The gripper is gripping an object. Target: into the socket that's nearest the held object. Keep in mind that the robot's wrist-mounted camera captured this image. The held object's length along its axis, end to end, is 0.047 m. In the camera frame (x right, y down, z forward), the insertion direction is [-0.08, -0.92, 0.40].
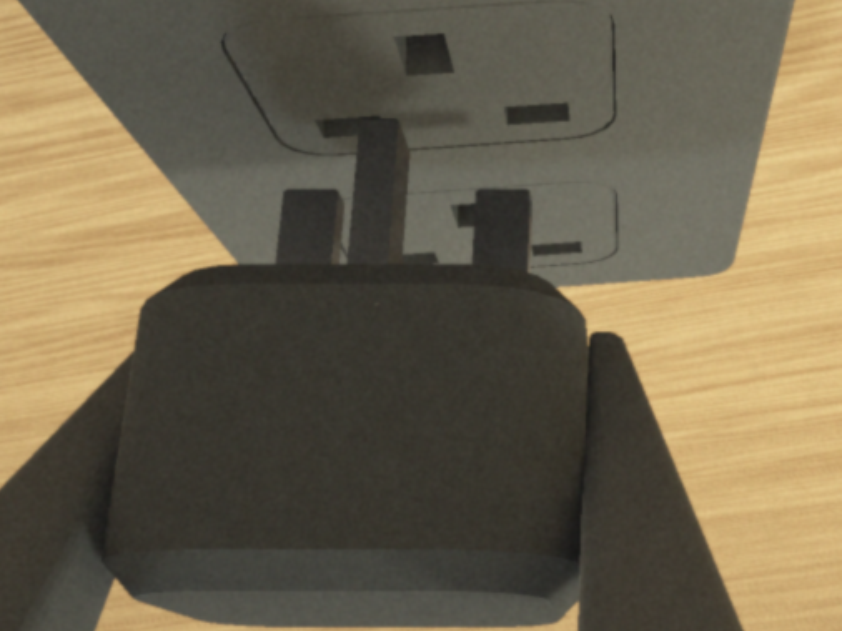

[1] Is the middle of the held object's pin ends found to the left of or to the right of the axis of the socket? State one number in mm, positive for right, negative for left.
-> -4.2
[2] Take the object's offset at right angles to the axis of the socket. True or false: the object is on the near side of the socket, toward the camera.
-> False
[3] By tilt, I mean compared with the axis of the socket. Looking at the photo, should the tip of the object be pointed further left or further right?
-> It should be pointed further left.
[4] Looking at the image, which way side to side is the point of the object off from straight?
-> Right
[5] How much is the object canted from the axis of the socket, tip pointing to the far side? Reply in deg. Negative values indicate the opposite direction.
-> 0
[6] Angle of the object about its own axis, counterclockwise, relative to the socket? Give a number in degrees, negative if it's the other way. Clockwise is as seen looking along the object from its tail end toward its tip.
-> 0
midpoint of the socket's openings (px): (434, 85)
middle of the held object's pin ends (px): (397, 160)
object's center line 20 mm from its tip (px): (383, 338)
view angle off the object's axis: 67°
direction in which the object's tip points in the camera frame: [0.00, -0.91, 0.41]
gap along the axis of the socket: 8.6 mm
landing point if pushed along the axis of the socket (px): (396, 89)
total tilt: 5°
